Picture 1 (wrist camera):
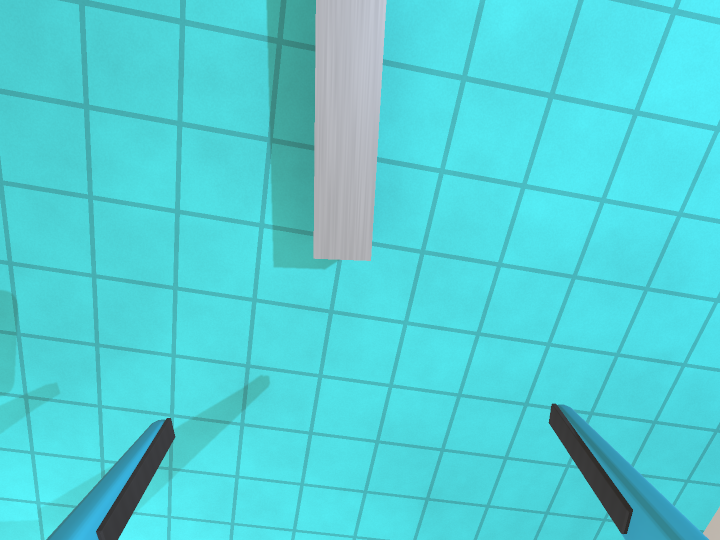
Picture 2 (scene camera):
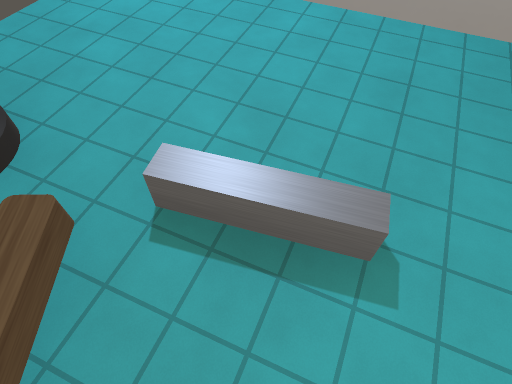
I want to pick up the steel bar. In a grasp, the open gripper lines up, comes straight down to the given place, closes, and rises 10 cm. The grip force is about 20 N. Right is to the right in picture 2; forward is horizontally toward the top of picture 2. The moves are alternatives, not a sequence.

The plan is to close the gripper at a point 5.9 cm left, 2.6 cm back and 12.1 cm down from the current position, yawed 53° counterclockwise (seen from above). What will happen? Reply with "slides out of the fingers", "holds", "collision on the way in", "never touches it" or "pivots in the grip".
collision on the way in

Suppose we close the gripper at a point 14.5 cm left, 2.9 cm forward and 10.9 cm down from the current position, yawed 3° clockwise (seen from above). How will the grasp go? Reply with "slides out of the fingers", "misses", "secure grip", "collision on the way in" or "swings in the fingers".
misses

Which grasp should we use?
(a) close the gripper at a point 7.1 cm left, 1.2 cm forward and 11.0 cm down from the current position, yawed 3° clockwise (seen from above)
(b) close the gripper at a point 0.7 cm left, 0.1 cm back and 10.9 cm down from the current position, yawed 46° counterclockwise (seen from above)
(a)

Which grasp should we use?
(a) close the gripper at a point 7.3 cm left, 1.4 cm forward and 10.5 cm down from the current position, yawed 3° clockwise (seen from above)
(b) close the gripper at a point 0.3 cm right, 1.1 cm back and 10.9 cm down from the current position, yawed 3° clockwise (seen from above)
(a)

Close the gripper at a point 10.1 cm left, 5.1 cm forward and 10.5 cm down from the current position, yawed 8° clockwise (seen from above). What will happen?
It swings in the fingers, since they grip too far from its center of mass.

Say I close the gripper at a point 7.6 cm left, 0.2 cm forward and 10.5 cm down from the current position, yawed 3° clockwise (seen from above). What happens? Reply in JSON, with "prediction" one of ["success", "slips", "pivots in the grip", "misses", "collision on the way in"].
{"prediction": "success"}

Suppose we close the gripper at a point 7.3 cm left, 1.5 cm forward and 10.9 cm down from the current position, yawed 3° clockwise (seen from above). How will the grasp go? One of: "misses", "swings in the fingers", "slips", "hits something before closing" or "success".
success
